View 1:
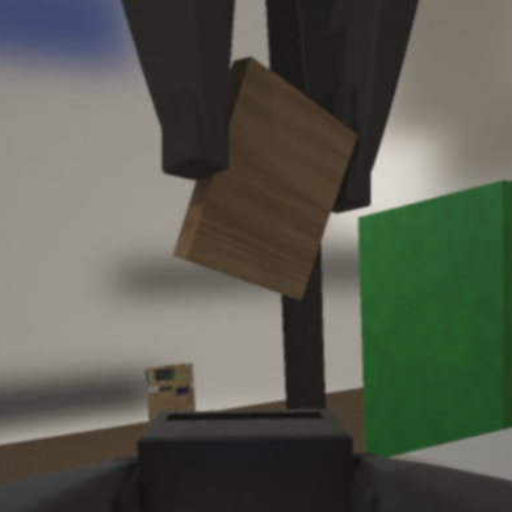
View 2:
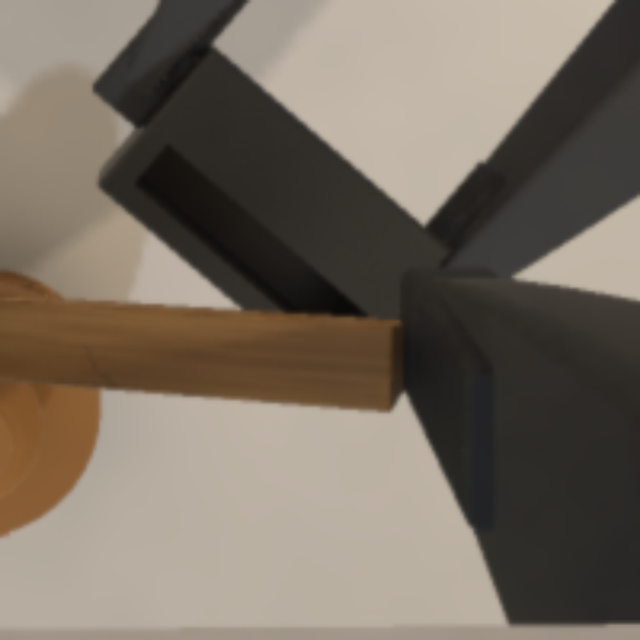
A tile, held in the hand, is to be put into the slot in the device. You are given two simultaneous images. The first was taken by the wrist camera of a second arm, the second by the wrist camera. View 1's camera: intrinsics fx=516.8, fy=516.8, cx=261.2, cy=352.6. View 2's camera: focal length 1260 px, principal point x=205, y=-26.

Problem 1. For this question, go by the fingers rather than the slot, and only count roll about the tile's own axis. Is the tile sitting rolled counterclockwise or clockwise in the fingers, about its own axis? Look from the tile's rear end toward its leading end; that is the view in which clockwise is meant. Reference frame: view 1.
clockwise
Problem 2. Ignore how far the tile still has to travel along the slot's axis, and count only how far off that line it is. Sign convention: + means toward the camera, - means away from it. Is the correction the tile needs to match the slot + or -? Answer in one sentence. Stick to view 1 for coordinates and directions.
The correction is +.
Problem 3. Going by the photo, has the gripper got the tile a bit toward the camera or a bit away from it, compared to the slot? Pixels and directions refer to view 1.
A bit away from the camera, 6 mm.
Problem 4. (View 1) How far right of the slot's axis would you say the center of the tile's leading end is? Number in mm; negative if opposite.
0
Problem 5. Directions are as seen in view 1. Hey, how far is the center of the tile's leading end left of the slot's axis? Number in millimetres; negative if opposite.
0
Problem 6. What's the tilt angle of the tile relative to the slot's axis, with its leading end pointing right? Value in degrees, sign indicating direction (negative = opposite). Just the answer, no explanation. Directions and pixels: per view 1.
-18.9
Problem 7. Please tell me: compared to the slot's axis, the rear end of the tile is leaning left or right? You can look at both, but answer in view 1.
right
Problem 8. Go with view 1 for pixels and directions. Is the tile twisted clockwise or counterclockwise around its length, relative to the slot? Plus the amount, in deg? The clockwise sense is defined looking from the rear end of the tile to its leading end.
37.8 degrees counterclockwise
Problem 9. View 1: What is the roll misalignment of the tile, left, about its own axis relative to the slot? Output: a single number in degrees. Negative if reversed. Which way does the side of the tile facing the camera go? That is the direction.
-37.8
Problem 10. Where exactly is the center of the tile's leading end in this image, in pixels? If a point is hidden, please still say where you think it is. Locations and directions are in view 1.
x=241, y=279
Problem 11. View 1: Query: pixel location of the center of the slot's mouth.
x=244, y=416
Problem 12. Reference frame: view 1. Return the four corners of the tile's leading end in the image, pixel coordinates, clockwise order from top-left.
x=172, y=255, x=186, y=260, x=301, y=300, x=285, y=295
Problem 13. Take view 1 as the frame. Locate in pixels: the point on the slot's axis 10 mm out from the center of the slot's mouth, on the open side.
x=244, y=377
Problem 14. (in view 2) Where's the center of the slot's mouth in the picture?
x=251, y=249
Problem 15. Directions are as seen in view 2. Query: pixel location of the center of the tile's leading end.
x=249, y=339
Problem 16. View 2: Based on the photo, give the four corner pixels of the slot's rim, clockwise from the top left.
x=167, y=143, x=368, y=315, x=334, y=355, x=133, y=184
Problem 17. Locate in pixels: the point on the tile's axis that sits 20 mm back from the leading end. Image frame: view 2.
x=220, y=344
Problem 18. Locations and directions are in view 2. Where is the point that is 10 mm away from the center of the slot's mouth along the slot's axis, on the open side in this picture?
x=257, y=262
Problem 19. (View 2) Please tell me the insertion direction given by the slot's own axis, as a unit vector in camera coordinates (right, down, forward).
[-0.05, 0.03, 1.00]
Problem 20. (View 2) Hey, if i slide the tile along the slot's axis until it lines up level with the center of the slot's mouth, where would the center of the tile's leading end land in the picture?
x=229, y=280
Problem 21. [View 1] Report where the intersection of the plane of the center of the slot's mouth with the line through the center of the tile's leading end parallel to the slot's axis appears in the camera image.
x=243, y=411
